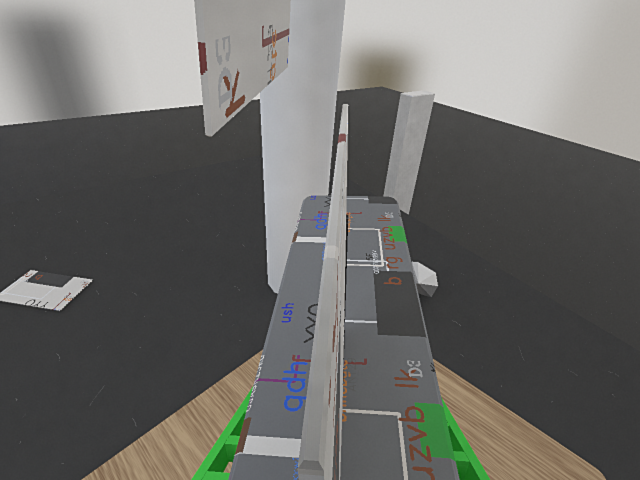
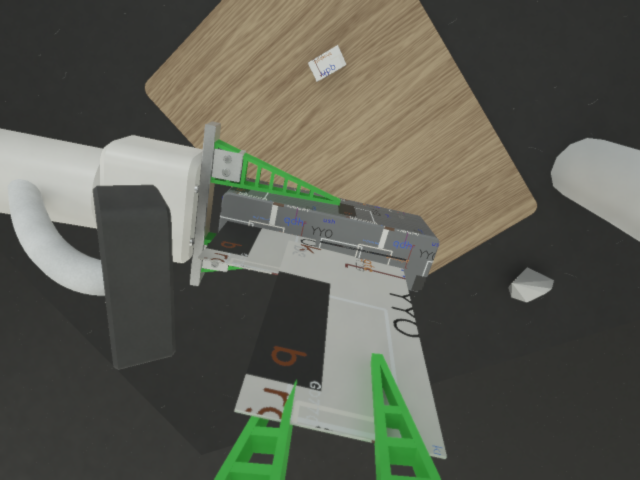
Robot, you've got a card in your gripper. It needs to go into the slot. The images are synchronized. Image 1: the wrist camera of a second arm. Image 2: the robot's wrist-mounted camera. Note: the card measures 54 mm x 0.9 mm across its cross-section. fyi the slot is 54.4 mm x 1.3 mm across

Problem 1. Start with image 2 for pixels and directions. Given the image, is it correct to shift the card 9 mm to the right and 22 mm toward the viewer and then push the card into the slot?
Not yet. That move goes the wrong way. Swing the card's rear end 4° to the right and 6° toward the viewer, pivoting on its tip. Move the card 9 mm to the right and 22 mm away from the viewer. Then push it straight in.
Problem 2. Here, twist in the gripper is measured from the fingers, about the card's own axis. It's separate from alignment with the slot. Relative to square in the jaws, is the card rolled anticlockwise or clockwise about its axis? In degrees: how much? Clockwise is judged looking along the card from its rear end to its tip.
13° clockwise
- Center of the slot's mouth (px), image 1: [345, 257]
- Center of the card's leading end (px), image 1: [259, 91]
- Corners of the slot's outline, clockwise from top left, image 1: [344, 215], [348, 216], [345, 319], [339, 319]
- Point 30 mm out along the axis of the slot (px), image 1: [346, 164]
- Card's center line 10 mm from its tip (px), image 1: [260, 31]
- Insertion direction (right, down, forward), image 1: [0.02, 0.84, 0.54]
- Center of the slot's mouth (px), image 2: [363, 250]
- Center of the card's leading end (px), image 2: [346, 255]
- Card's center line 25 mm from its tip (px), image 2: [345, 287]
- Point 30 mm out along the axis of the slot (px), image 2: [368, 273]
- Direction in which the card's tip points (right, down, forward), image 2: [0.08, -0.48, 0.88]
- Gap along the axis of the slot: 51 mm
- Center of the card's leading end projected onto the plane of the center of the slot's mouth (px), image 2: [342, 219]
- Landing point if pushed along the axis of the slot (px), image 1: [281, 293]
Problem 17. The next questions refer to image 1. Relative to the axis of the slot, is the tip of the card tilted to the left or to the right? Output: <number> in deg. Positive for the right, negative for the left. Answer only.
-7
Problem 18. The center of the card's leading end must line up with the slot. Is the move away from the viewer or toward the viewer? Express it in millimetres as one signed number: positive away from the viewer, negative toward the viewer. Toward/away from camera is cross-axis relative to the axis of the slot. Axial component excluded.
15
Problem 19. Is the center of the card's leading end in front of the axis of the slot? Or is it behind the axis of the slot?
In front
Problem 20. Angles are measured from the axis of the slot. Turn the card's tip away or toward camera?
toward
